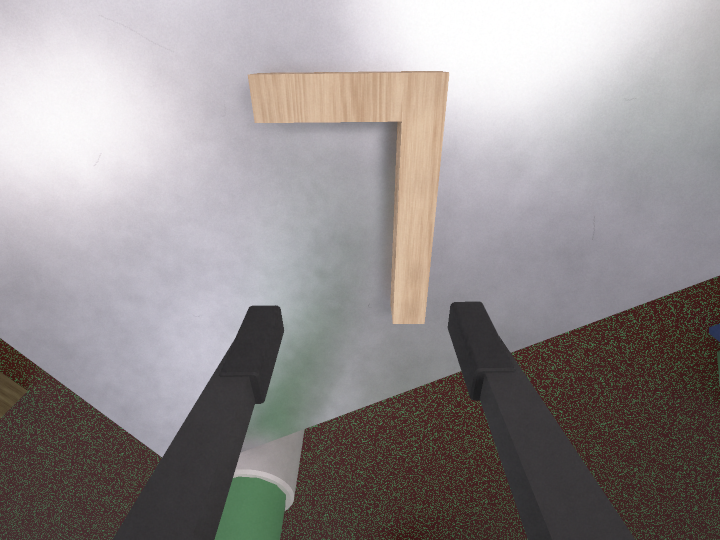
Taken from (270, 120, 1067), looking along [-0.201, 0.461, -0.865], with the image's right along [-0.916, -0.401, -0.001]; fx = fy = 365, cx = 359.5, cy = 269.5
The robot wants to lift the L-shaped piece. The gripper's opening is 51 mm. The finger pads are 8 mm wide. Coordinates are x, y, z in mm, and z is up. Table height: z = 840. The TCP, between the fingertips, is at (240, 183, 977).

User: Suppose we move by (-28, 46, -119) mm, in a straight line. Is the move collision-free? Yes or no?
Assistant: No

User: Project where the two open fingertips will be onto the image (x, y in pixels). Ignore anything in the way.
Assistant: (334, 271) and (411, 270)

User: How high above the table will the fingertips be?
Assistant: 18 mm

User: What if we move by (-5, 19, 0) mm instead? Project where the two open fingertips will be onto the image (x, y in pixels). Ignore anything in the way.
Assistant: (279, 363) and (432, 361)

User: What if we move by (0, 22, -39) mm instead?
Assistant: (284, 300) and (403, 298)
